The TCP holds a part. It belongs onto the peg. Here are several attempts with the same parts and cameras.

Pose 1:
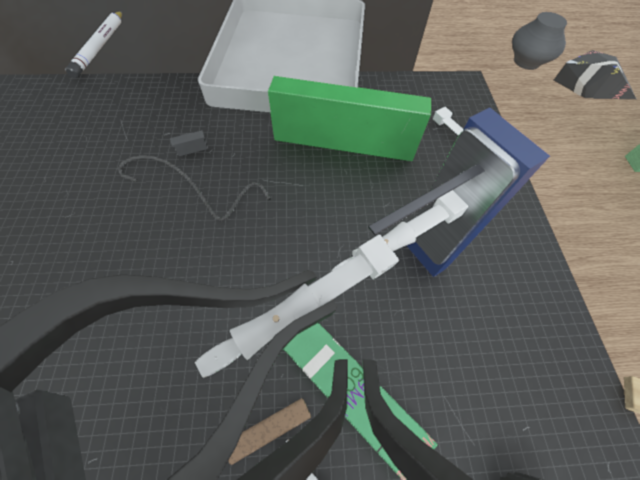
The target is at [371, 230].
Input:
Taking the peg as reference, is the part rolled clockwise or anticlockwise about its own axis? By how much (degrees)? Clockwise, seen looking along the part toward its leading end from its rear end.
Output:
clockwise, 8°
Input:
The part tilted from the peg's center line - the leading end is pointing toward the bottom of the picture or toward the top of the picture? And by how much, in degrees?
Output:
up, 1°
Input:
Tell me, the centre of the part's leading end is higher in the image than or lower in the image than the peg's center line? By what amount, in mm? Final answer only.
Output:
lower, 10 mm
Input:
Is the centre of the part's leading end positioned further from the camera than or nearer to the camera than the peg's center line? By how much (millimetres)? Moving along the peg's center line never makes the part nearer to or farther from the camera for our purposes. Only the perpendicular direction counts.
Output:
nearer, 3 mm

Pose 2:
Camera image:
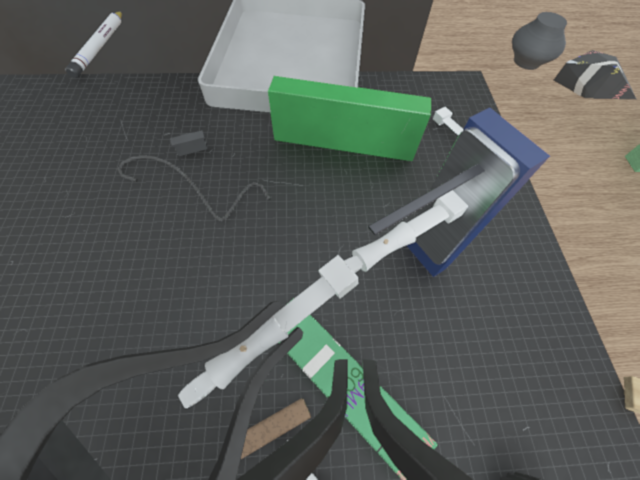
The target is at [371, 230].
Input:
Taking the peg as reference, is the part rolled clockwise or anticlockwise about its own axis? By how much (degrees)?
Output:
0°
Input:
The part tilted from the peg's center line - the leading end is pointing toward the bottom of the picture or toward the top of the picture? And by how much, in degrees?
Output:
up, 8°
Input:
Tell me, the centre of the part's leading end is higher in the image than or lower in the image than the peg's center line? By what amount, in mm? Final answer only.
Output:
lower, 9 mm
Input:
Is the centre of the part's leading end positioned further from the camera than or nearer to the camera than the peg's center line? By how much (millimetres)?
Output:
further, 4 mm

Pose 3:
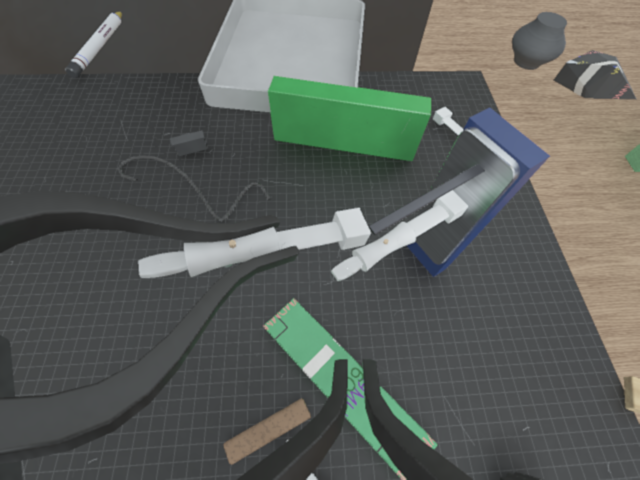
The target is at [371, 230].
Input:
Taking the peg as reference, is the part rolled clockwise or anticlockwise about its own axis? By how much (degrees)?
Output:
0°
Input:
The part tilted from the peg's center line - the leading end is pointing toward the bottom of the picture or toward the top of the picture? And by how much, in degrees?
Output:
down, 17°
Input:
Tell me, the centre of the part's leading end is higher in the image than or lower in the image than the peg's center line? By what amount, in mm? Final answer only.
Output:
higher, 3 mm
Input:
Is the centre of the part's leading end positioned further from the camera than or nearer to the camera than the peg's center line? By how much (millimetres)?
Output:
nearer, 2 mm

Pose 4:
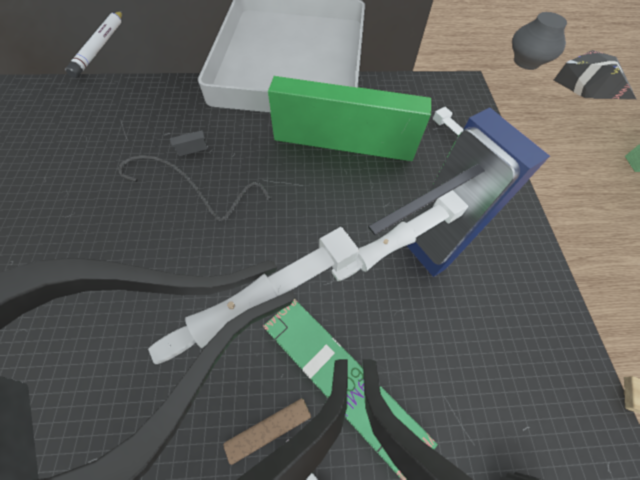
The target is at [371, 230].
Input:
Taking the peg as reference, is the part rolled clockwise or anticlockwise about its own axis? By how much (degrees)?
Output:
0°
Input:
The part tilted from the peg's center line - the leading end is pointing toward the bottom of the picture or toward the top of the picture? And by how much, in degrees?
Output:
0°
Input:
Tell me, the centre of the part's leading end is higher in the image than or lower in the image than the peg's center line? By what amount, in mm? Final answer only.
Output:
0 mm
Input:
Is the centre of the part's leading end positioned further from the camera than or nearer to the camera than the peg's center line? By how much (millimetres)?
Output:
0 mm

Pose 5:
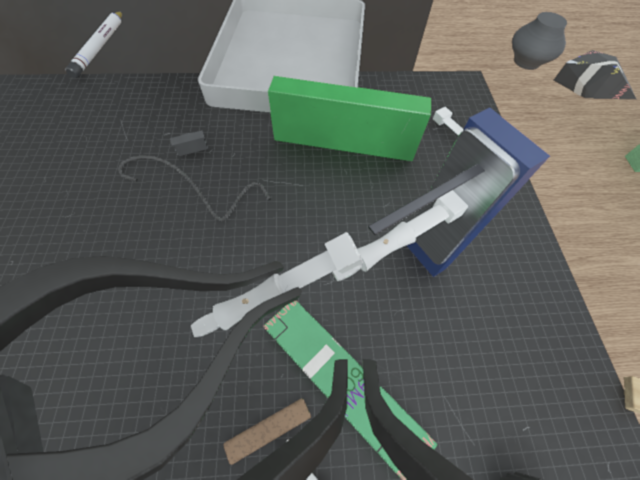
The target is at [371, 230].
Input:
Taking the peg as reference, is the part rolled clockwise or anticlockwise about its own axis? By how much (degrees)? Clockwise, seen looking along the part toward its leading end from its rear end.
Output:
clockwise, 5°
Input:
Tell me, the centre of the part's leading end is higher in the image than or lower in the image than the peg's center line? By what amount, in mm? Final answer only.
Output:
lower, 3 mm
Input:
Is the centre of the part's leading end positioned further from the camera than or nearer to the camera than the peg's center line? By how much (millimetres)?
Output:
further, 1 mm
